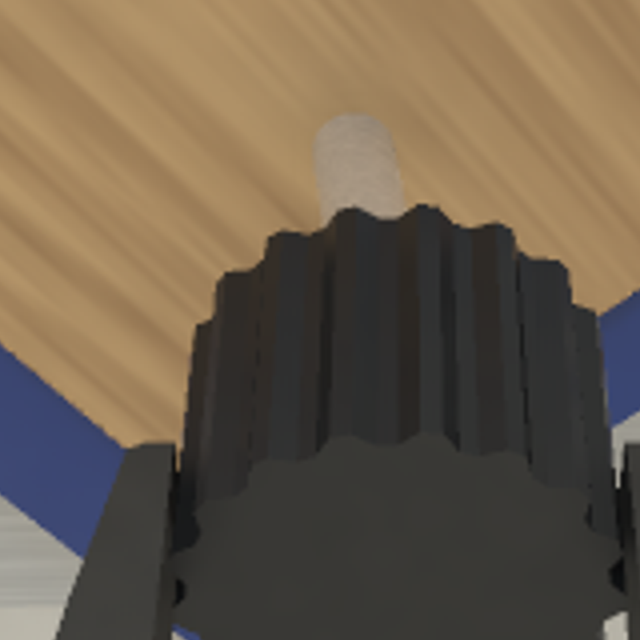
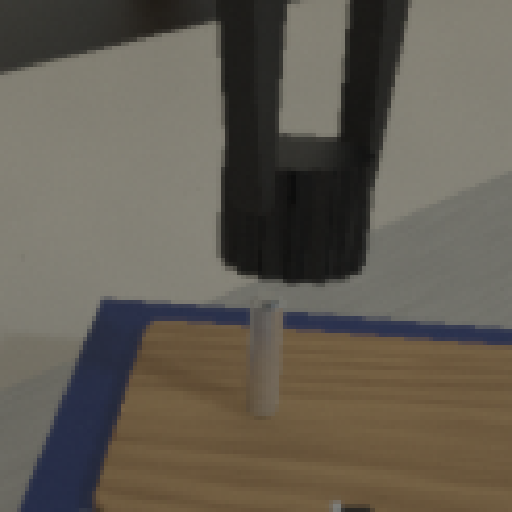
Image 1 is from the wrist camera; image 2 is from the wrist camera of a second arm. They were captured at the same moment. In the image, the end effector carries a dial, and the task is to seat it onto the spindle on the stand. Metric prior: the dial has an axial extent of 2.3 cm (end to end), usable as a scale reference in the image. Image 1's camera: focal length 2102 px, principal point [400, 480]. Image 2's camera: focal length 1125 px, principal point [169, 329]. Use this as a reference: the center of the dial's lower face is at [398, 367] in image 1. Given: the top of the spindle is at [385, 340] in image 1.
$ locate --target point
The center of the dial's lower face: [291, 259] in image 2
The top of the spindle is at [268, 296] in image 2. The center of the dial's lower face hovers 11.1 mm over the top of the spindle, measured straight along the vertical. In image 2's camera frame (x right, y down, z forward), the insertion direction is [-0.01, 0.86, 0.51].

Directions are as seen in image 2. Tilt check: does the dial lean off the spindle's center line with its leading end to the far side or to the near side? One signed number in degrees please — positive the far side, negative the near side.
-7.7
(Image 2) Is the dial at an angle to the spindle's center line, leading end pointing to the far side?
no
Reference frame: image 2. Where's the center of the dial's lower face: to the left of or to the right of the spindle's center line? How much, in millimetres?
4.5 mm right
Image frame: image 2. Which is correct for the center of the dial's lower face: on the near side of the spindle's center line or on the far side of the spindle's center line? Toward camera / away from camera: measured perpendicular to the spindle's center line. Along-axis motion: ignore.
near side
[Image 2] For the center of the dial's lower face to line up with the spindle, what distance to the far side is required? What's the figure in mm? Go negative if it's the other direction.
3.4
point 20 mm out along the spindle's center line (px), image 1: [412, 500]
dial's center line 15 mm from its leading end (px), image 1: [397, 510]
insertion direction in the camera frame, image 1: [-0.11, -0.64, 0.76]
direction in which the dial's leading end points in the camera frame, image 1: [0.00, -0.71, 0.70]
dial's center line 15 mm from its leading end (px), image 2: [296, 190]
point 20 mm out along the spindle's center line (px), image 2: [273, 212]
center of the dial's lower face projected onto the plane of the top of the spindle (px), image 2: [288, 304]
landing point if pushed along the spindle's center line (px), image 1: [383, 283]
